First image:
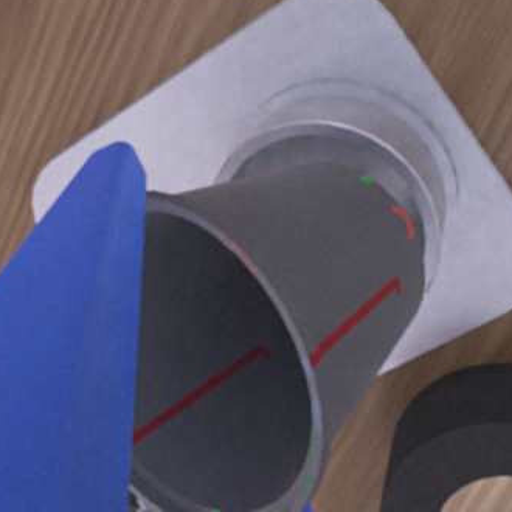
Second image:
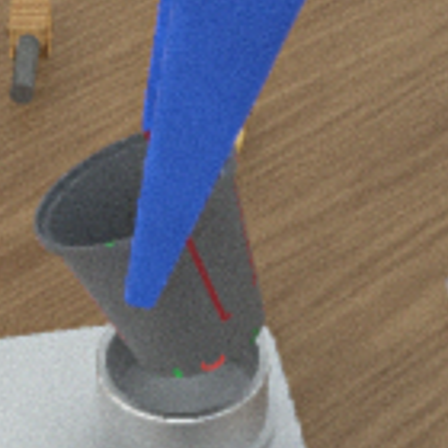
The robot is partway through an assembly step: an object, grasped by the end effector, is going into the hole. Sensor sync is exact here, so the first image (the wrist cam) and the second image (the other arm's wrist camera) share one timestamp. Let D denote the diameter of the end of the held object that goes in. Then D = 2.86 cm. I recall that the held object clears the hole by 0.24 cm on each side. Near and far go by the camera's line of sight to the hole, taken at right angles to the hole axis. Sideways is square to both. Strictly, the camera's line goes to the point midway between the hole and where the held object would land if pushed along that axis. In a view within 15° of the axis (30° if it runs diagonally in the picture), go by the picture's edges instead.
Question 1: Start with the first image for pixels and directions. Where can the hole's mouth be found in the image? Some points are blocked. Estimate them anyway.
(318, 235)
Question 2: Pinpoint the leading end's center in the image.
(337, 253)
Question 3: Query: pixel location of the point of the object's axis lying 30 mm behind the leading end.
(212, 339)
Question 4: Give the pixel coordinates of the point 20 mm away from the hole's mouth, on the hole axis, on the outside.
(292, 291)
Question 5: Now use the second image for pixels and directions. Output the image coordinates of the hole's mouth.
(182, 355)
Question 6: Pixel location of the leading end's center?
(201, 332)
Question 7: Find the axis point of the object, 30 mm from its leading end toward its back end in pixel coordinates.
(148, 217)
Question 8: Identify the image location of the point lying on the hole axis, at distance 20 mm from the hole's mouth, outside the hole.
(180, 287)
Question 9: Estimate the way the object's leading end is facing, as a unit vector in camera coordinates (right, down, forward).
[0.37, 0.74, 0.56]
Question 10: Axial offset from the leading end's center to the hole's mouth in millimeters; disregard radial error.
7.9 mm
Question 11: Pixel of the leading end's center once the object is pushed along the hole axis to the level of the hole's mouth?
(202, 359)
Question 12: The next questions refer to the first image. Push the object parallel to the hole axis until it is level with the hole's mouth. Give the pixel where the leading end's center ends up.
(346, 233)
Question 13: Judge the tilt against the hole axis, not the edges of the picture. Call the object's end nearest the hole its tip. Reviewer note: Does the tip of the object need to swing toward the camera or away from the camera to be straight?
The tip needs to swing 8.8° away from the camera.
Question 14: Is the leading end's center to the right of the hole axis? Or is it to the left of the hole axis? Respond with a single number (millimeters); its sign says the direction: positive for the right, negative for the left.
3.8
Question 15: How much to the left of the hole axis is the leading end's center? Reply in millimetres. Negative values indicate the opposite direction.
-3.8
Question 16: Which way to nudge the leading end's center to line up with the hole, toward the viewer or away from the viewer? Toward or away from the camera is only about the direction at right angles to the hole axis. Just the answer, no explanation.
away
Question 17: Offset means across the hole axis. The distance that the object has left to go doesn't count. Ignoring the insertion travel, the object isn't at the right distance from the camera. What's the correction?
Move it farther from the camera.
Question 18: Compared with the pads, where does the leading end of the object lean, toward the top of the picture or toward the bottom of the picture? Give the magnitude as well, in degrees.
down, 13.4°
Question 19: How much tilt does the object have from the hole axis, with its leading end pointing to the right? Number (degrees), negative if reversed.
20.1
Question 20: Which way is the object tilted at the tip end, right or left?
Right
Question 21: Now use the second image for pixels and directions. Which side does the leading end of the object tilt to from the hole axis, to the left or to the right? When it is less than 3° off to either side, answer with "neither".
right
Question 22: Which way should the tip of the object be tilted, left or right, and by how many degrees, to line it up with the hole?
Left, 19.7 degrees
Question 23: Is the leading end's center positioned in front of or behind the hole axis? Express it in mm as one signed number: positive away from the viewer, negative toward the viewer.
-1.3
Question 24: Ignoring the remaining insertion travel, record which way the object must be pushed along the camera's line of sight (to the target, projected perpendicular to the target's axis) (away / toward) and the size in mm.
Away, 1.3 mm
